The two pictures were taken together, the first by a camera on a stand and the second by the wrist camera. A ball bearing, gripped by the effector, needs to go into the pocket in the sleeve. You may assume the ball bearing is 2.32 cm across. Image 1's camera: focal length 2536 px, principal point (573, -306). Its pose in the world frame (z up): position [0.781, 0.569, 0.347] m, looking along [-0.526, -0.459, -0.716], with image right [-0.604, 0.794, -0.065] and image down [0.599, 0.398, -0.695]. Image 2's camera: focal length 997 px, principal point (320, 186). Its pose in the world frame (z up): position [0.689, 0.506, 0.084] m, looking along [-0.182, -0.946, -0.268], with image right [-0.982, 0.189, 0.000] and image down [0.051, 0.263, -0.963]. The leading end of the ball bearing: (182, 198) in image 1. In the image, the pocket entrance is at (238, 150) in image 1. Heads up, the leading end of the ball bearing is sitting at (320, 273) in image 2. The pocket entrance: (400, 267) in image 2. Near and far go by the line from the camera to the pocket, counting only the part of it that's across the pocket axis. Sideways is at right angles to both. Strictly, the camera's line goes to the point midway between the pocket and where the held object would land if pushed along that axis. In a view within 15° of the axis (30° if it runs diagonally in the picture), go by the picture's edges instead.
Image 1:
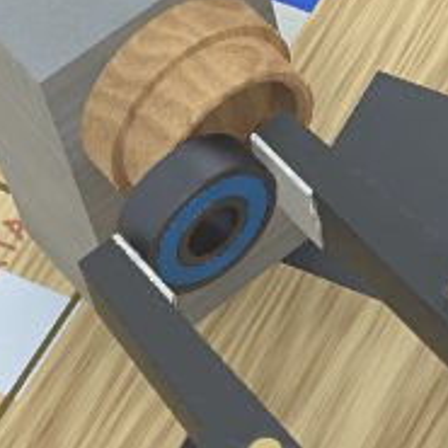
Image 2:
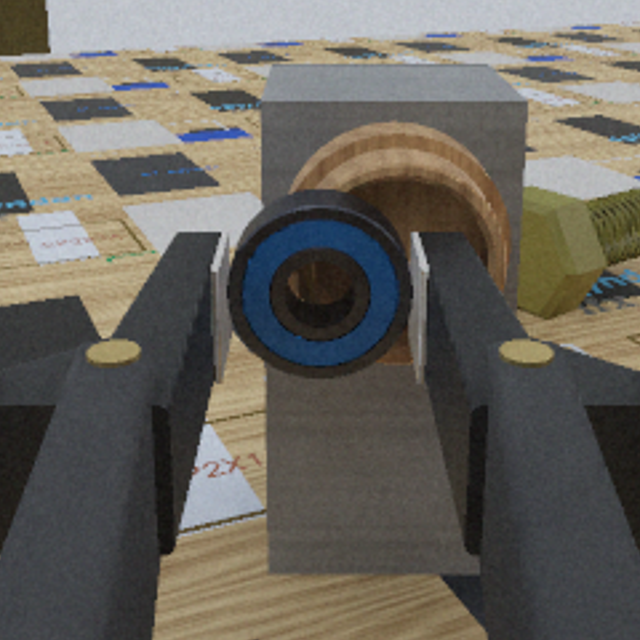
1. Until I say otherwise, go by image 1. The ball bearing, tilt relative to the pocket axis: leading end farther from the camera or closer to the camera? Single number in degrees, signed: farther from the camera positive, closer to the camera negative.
0
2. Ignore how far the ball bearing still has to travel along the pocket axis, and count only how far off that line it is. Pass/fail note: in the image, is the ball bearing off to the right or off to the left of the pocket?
Off to the left
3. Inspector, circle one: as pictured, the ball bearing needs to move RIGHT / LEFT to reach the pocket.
Right
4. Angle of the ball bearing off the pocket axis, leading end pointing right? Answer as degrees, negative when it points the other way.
0
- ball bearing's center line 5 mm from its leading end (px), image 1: (202, 220)
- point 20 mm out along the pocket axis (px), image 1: (321, 235)
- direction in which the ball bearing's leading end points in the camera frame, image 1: [-0.67, -0.50, 0.55]
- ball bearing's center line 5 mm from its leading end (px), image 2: (320, 287)
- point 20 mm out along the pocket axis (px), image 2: (414, 328)
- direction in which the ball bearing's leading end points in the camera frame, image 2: [0.00, -0.27, 0.96]
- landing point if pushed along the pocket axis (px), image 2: (320, 271)
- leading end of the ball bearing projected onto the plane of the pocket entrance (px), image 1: (179, 196)
